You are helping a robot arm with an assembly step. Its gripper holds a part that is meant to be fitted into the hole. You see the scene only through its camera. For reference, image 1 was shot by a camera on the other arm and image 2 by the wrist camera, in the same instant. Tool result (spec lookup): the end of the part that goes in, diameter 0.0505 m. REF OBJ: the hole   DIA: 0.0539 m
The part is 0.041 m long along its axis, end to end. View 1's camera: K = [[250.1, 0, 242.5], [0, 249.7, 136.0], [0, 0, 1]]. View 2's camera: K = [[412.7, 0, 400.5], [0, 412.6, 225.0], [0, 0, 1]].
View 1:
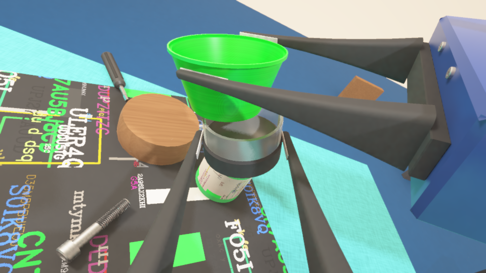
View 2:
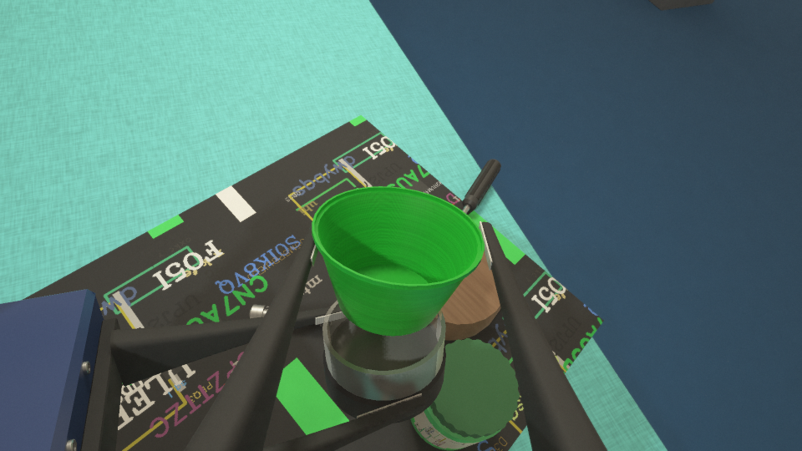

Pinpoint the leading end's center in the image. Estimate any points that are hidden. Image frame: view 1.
(226, 104)
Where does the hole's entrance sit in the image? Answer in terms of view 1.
(242, 115)
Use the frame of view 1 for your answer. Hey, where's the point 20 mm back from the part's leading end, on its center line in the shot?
(227, 78)
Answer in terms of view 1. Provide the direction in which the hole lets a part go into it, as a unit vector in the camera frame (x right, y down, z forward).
[-0.01, 0.77, 0.63]
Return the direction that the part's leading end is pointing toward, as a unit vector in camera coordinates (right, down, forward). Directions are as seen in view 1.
[-0.07, 0.84, 0.54]
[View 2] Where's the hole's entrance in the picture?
(384, 323)
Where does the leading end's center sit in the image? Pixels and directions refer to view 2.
(388, 296)
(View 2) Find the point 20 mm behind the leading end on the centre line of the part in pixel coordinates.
(393, 265)
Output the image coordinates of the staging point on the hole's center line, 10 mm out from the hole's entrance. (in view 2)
(384, 307)
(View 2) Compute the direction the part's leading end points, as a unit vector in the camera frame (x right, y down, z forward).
[-0.14, 0.83, 0.54]
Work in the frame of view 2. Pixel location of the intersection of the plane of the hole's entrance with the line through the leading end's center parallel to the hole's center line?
(388, 302)
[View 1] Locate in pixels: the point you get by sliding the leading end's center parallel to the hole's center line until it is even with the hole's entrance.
(226, 109)
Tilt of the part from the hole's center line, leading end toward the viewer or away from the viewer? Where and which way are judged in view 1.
toward
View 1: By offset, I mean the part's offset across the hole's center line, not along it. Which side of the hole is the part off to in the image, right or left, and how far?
Left, 12 mm
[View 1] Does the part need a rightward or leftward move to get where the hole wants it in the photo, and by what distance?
Rightward, 12 mm
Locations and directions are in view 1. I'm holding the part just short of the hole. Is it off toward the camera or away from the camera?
It's off away from the camera.
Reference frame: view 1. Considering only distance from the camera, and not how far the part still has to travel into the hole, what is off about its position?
It is too far from the camera
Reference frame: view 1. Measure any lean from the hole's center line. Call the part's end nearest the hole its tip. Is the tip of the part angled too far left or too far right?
Too far left
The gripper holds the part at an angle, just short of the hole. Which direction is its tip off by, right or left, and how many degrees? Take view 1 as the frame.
Left, 3.5 degrees
